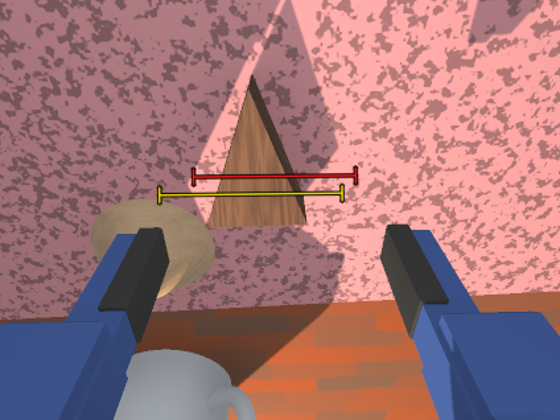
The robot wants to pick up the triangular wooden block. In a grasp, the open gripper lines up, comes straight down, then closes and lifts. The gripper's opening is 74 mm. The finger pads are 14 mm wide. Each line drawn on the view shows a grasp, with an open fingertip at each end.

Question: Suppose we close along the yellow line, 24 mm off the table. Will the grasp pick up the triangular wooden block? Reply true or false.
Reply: false
